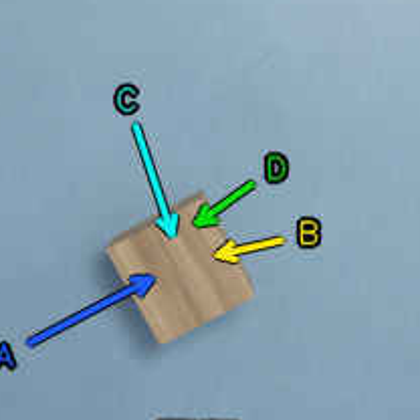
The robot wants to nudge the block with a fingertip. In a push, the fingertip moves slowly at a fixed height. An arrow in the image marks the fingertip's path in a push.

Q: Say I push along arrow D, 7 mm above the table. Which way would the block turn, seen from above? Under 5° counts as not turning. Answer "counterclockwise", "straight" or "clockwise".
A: counterclockwise
